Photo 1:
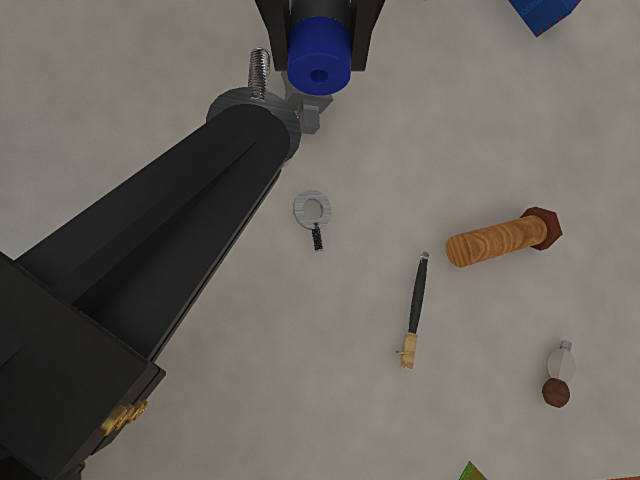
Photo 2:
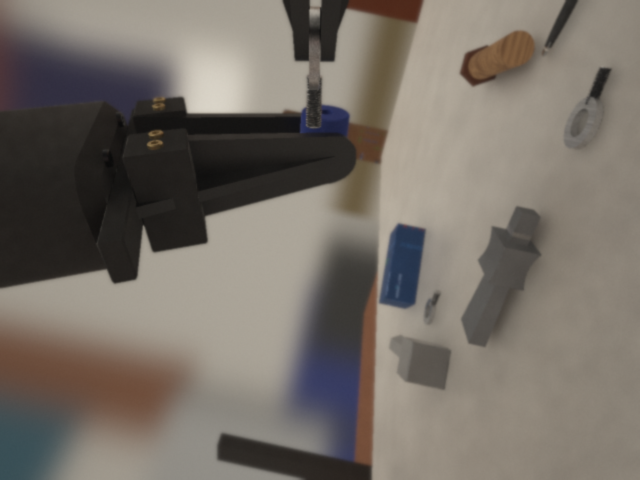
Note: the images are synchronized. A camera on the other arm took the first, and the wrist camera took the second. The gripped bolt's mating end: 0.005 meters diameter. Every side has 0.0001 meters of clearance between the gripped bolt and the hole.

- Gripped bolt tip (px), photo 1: (260, 54)
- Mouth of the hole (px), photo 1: (318, 76)
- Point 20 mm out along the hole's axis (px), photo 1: (317, 143)
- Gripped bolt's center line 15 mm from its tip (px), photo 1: (256, 104)
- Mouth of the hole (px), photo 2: (325, 111)
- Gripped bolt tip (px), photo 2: (313, 125)
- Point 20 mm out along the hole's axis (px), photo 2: (331, 50)
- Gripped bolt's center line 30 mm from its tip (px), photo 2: (315, 19)
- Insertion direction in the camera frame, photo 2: [-0.08, 0.82, 0.57]
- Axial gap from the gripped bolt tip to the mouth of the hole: 0.5 mm
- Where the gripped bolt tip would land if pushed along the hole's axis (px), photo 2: (313, 127)
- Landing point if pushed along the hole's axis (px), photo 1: (260, 53)

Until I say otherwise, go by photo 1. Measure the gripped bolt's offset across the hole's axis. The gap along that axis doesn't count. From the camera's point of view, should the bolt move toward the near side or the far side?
Toward the far side.

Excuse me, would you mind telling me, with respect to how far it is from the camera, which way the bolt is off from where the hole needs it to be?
Too near the camera

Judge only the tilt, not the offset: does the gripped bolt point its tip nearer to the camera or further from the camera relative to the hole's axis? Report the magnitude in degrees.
Further, 3.5°

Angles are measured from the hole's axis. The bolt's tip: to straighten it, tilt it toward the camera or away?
Toward, by 3.5°.

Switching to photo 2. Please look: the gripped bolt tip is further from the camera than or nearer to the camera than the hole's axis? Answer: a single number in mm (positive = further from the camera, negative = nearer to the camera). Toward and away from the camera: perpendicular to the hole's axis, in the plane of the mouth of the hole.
-16.3

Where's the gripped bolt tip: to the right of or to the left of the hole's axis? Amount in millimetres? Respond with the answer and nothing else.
Left, 3.7 mm

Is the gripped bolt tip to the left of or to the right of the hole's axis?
Left
